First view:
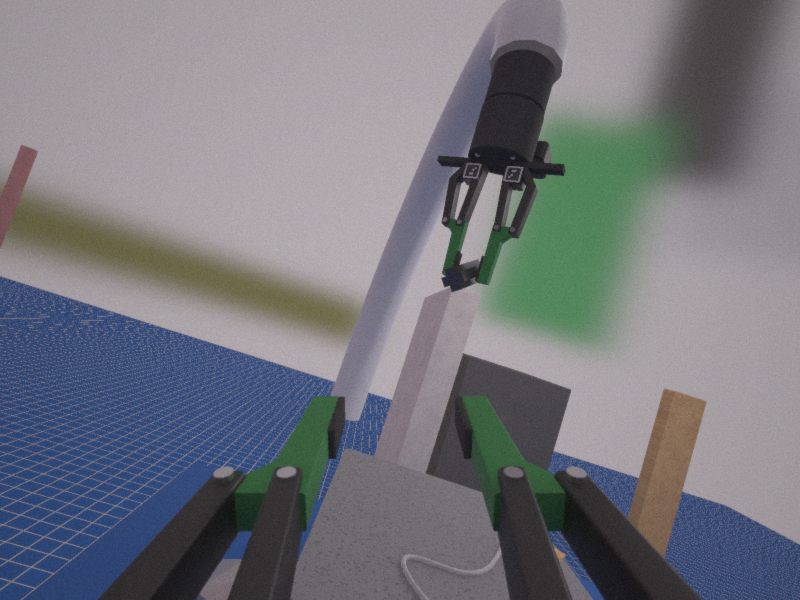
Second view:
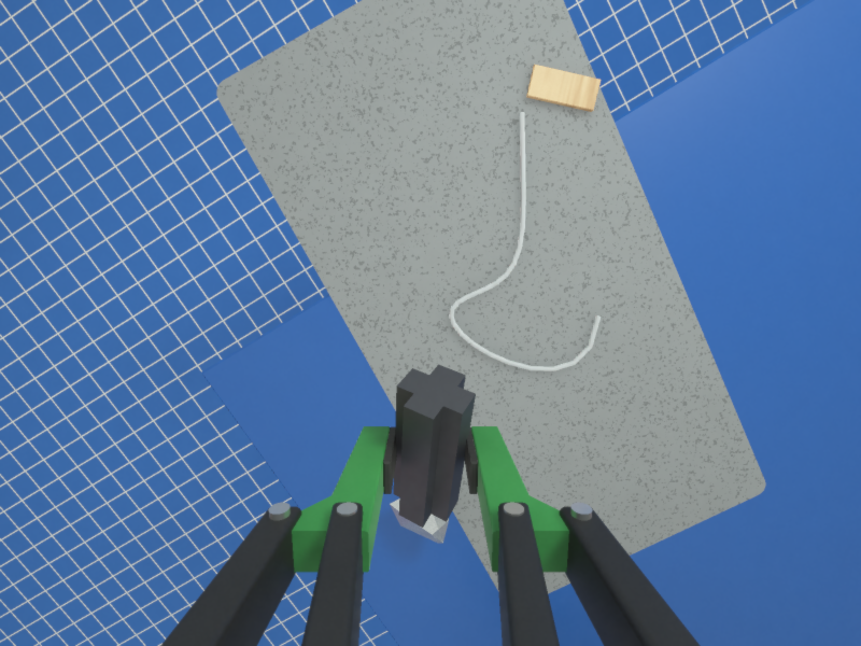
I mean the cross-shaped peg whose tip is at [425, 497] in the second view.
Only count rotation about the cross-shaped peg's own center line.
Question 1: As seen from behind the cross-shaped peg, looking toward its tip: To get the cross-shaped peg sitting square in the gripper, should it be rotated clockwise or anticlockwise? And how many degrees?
28° anticlockwise

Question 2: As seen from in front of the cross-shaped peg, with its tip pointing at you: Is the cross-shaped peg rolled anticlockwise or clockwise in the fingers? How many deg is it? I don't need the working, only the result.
28° anticlockwise

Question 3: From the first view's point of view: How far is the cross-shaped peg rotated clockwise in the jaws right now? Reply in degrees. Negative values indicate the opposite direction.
-28
